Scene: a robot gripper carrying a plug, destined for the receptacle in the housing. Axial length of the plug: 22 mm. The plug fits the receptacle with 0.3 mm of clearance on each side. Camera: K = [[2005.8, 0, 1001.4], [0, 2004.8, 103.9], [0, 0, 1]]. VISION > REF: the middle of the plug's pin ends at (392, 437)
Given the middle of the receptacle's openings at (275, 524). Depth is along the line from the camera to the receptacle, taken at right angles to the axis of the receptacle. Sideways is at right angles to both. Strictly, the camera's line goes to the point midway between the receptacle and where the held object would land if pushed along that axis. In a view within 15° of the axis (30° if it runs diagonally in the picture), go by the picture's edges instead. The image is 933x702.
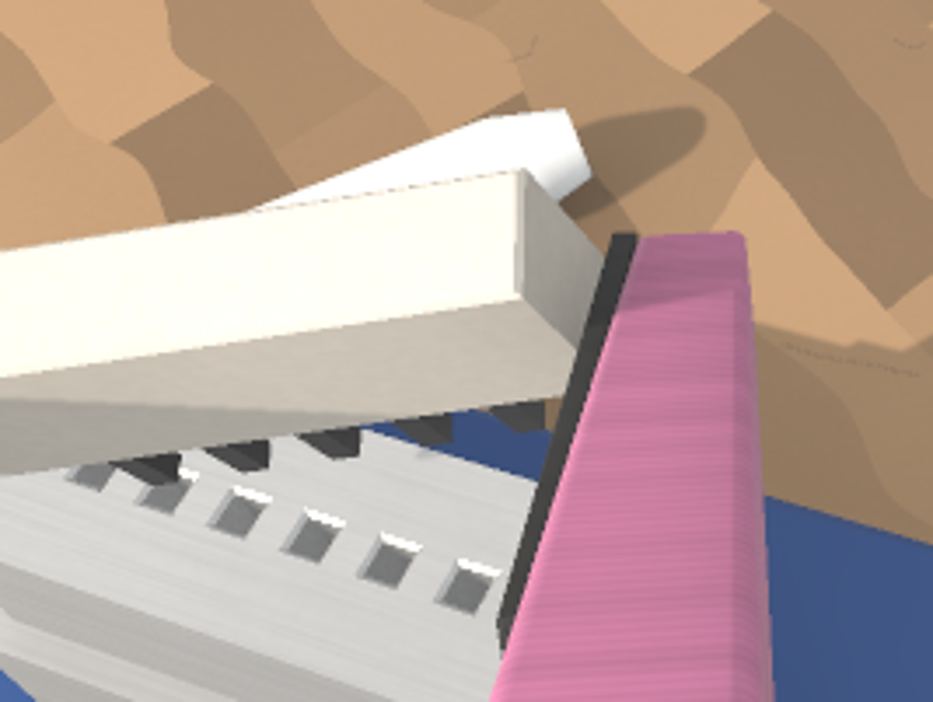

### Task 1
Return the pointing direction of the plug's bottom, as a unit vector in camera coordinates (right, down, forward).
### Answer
[0.16, 0.44, 0.88]

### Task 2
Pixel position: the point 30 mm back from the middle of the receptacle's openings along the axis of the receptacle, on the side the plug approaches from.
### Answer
(34, 210)

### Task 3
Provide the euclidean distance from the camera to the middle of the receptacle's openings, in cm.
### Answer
12.4 cm

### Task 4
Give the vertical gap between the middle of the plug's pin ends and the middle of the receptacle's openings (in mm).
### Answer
9

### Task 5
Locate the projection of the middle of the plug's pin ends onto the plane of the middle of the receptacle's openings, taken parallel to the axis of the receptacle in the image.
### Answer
(446, 523)

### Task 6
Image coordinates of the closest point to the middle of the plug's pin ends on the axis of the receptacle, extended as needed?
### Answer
(210, 439)

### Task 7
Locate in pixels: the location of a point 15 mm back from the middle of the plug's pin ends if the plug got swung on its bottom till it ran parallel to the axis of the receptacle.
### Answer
(290, 275)

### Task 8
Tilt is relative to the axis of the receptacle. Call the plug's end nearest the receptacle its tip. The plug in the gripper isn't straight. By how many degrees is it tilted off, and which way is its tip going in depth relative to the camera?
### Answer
7.5°, tip away from the camera

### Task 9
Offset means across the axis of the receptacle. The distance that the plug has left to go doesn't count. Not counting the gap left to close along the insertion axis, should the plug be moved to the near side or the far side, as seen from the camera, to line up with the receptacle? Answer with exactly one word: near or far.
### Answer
far

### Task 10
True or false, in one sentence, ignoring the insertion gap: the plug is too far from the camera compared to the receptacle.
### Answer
False, it is not too far from the camera.

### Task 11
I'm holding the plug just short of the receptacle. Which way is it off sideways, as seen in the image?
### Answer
Right.

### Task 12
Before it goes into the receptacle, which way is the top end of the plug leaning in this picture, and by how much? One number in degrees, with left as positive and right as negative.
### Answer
11.5°

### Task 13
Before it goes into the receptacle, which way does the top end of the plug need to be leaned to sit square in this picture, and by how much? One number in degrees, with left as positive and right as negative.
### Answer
-11.5°

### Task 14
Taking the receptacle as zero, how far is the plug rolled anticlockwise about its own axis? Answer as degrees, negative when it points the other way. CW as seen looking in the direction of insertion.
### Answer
24.0
